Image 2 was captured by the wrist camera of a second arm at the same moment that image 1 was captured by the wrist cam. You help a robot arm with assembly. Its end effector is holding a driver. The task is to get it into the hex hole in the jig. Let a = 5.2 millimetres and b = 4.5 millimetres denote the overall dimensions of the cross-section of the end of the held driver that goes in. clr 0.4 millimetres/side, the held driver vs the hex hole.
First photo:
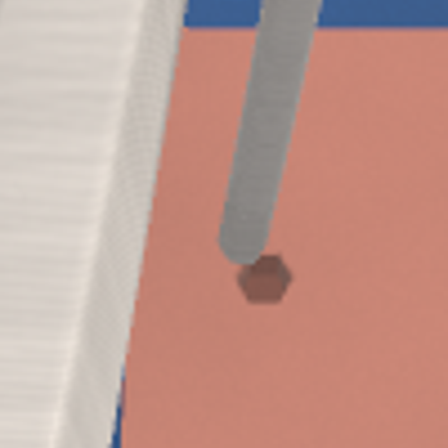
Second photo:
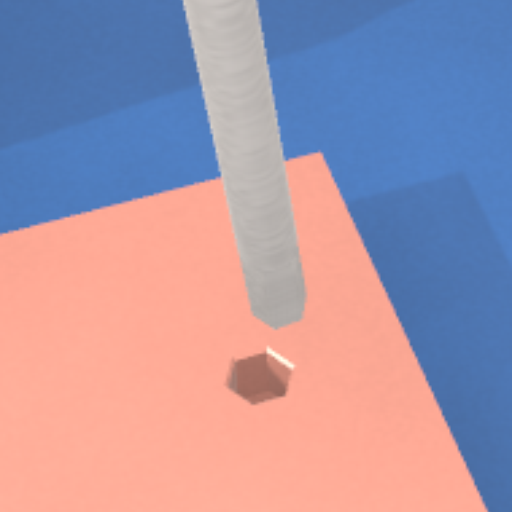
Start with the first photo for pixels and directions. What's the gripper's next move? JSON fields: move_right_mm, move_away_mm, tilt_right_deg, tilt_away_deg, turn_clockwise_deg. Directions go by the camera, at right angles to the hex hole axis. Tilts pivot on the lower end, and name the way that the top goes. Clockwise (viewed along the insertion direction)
{"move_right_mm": 2.3, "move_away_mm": 0.2, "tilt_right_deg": -6, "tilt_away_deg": -6, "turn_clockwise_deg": 2}
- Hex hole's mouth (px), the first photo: [263, 276]
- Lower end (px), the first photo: [241, 245]
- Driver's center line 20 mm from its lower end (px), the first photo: [263, 141]
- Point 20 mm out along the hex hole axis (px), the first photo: [264, 197]
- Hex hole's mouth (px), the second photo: [260, 375]
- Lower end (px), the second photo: [279, 306]
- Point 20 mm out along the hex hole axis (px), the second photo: [249, 230]
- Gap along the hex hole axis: 8.8 mm
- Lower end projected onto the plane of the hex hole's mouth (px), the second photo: [283, 367]
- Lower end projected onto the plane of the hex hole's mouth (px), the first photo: [241, 278]

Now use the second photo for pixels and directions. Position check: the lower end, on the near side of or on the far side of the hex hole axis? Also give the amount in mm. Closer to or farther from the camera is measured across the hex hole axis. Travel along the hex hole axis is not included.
Far side, 0.8 mm

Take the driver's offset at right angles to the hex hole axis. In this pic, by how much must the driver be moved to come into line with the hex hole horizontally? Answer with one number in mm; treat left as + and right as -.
+2.2 mm
